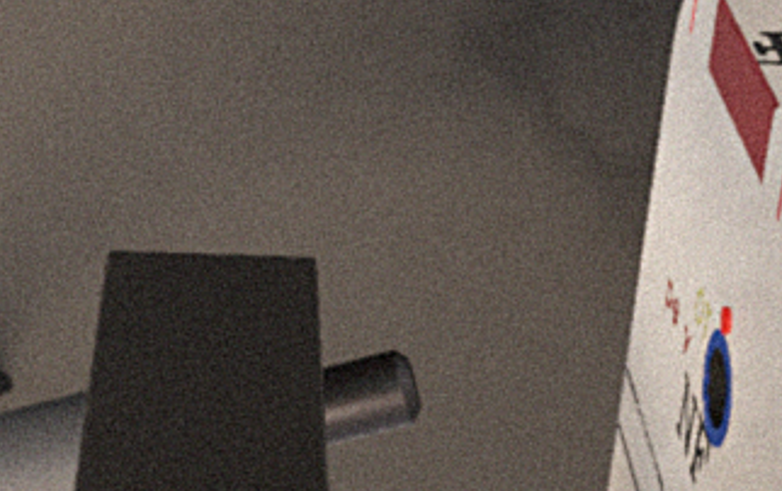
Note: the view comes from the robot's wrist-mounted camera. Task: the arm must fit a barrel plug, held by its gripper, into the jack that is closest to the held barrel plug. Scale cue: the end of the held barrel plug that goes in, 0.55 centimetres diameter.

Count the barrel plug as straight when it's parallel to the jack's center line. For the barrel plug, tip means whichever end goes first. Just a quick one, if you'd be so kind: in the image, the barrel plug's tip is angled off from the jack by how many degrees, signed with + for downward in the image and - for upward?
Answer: -15°

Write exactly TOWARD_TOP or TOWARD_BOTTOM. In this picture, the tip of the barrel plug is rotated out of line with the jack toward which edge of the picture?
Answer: TOWARD_TOP

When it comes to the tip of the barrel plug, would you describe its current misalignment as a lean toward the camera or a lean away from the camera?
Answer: Toward

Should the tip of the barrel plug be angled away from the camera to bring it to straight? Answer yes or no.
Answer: yes

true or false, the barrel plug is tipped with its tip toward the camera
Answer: true
